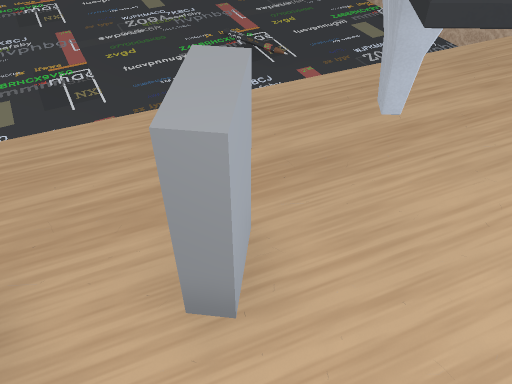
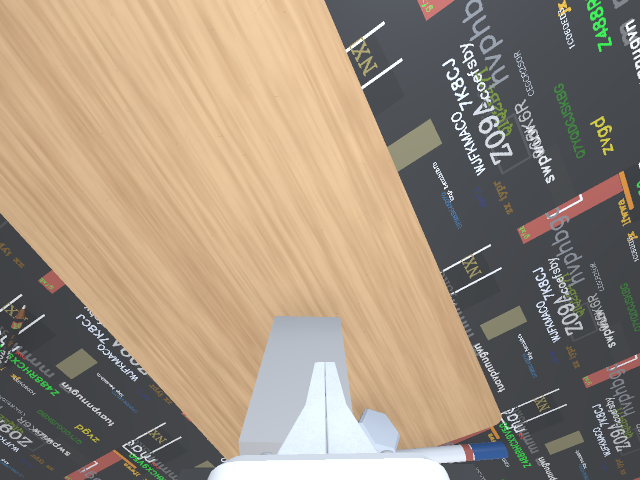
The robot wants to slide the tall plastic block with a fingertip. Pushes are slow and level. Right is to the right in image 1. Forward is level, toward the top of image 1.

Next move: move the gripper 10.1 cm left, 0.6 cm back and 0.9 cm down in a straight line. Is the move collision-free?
No
